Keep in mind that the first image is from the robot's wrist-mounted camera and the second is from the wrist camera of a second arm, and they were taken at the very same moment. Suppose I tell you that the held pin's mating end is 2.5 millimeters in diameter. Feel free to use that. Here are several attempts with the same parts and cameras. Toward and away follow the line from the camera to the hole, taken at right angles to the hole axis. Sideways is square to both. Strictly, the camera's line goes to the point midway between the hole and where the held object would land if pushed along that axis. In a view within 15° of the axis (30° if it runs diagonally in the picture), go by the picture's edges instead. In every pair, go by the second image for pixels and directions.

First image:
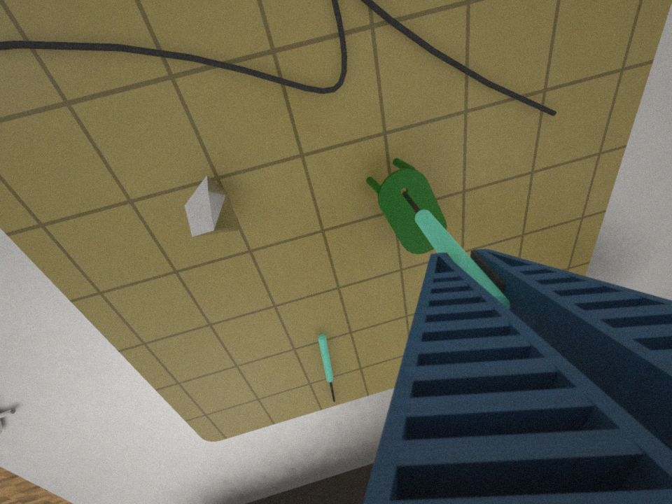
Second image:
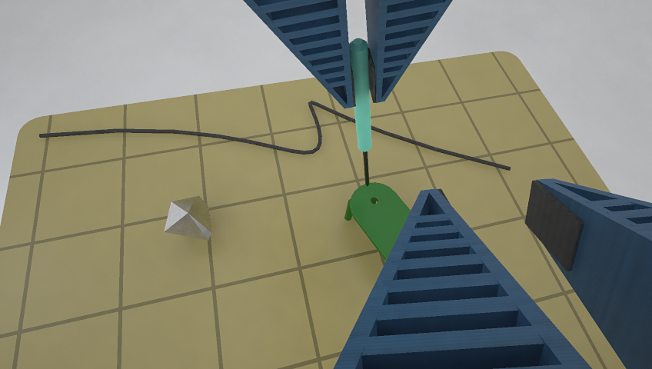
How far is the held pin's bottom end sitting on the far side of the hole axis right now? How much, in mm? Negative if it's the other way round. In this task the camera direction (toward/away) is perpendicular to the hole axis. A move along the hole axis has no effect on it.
1.3
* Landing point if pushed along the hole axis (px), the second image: (364, 195)
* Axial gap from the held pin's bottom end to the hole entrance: 11.7 mm

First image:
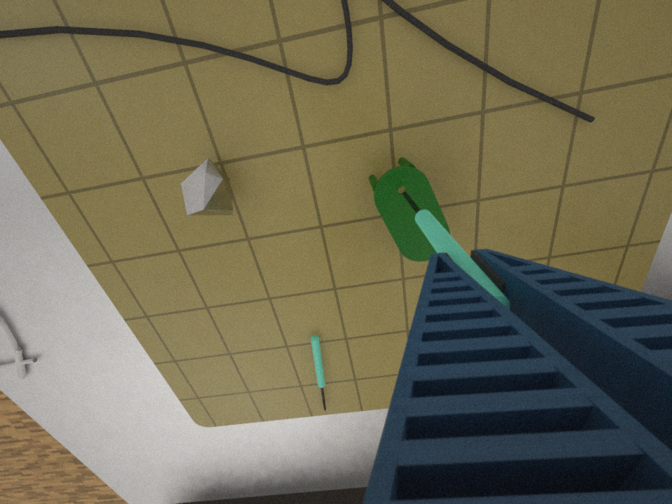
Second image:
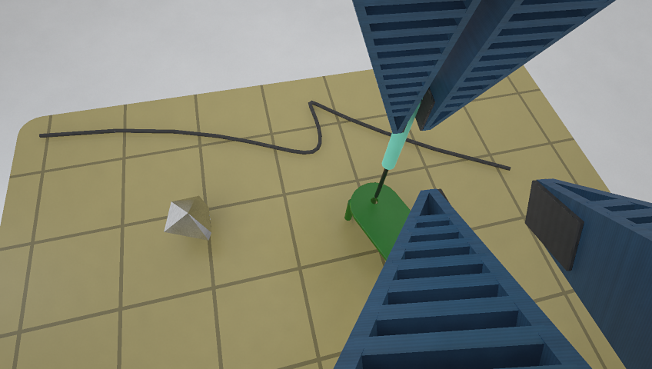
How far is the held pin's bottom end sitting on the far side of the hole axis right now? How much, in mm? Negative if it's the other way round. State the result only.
0.0
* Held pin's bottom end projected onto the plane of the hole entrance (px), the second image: (374, 200)
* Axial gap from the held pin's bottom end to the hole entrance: 2.7 mm

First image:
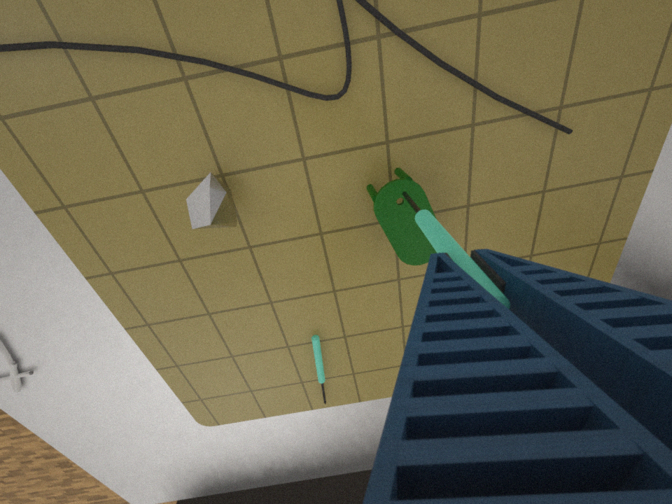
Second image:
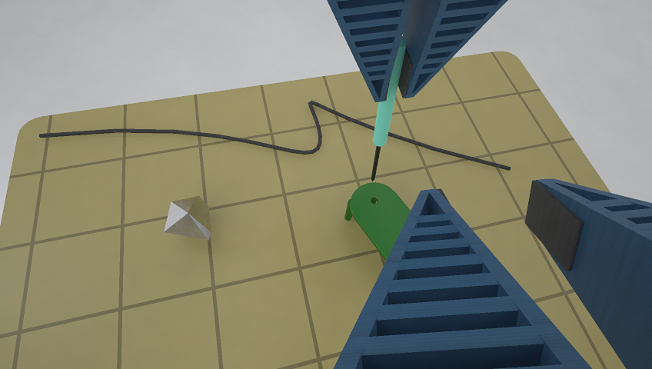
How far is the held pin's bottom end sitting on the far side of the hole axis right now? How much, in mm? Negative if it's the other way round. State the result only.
7.3
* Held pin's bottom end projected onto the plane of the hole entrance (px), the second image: (370, 188)
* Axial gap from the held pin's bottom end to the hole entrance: 9.0 mm
